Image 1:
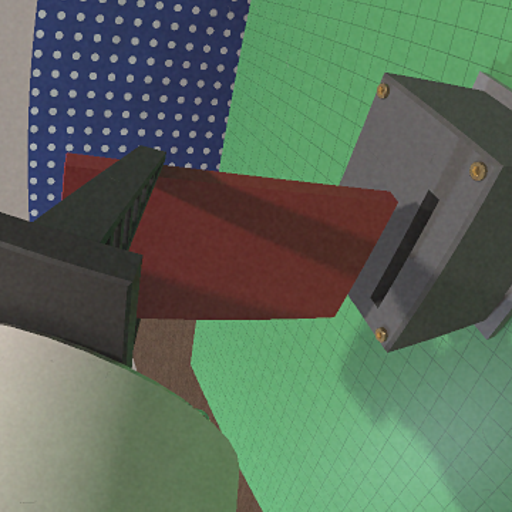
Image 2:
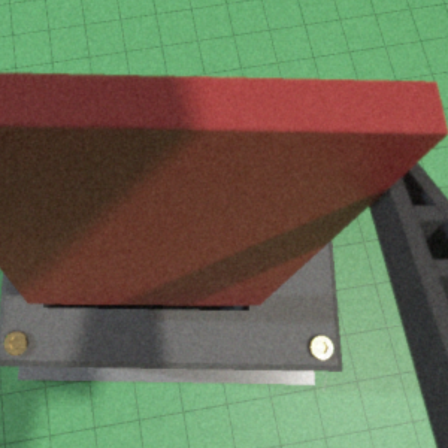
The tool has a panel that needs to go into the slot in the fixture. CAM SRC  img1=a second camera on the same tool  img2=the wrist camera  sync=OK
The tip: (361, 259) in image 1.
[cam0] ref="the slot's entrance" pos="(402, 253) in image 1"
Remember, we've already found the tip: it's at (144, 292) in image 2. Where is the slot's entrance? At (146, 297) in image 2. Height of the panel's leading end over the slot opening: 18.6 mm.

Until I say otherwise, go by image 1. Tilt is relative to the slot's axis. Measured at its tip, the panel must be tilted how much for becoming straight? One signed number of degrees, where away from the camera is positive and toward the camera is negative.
+3°
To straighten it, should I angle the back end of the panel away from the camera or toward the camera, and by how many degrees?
Toward the camera, 3 degrees
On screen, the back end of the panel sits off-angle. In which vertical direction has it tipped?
Up
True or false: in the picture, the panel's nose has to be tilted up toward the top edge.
True
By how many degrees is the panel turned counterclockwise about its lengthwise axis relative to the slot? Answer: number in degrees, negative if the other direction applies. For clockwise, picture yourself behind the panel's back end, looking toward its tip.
+1
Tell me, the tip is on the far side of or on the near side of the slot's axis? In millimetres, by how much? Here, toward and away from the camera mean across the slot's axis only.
0 mm
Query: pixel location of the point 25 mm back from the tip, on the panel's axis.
(293, 258)
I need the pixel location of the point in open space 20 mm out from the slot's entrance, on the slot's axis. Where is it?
(357, 260)
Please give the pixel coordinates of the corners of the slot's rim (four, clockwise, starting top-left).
(428, 189), (439, 200), (377, 308), (370, 297)
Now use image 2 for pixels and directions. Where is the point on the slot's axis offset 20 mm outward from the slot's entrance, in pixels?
(144, 291)
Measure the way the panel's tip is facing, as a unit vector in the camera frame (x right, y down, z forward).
[-0.04, 0.45, 0.89]
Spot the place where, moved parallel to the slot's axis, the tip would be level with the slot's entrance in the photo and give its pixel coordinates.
(146, 297)
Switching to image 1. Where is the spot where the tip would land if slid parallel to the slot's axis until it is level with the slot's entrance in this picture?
(402, 253)
